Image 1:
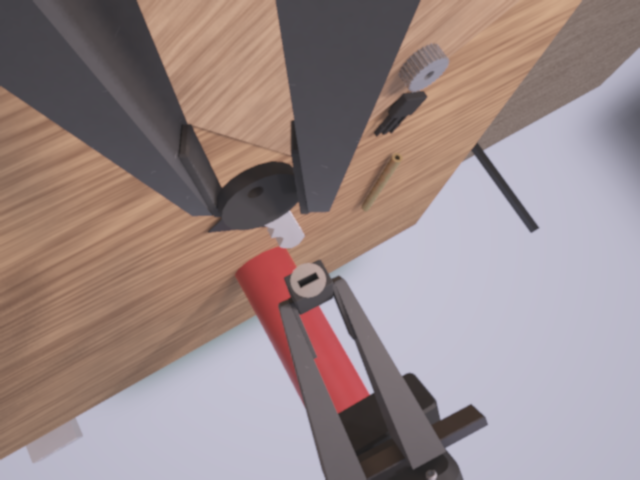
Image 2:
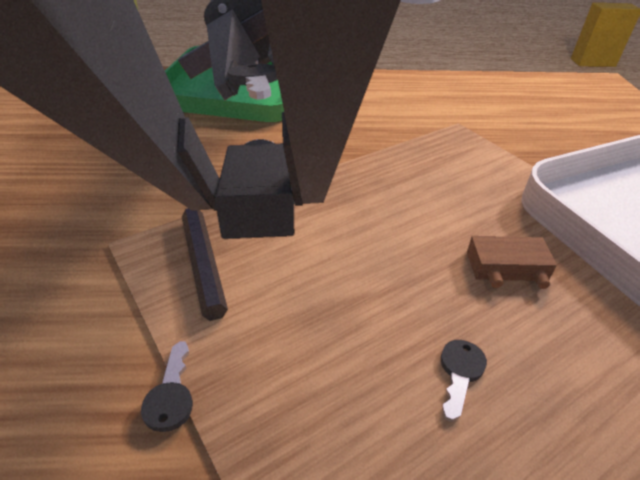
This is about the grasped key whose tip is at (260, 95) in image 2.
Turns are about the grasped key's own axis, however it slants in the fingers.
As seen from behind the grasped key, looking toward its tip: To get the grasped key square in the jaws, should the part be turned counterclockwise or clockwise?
Clockwise
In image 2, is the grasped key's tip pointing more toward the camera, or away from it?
Toward
